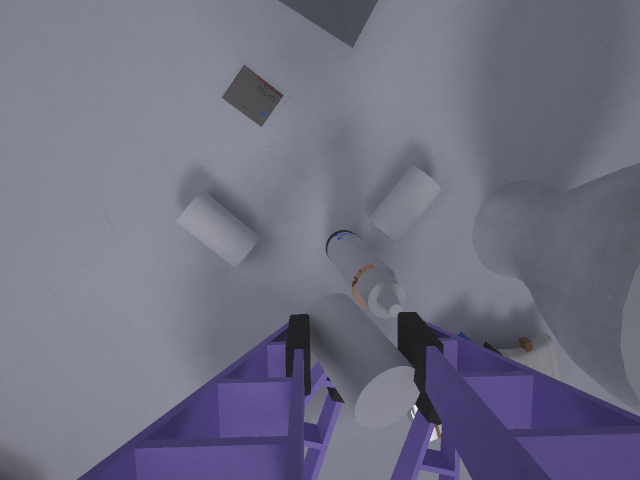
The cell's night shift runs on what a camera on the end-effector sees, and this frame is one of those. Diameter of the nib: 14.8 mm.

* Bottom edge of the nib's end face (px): (395, 317)
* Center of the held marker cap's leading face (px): (328, 319)
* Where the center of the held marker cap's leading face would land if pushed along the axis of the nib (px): (326, 313)
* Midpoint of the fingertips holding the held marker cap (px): (353, 333)
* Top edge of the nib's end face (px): (396, 304)
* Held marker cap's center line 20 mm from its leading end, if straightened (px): (341, 349)
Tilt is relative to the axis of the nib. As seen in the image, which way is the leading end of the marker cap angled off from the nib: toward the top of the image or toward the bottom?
top
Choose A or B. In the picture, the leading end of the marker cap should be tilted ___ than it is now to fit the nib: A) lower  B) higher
A
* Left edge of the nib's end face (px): (389, 311)
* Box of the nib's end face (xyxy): [389, 304, 402, 317]
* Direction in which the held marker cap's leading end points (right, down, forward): [-0.41, -0.41, 0.81]
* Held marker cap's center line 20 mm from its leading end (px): (361, 361)
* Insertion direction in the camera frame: [-0.14, -0.21, 0.97]
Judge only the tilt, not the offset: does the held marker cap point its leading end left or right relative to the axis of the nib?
Left
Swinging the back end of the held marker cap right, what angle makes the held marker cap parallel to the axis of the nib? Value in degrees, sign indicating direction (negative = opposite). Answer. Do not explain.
-16
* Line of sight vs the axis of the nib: 28°
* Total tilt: 21°
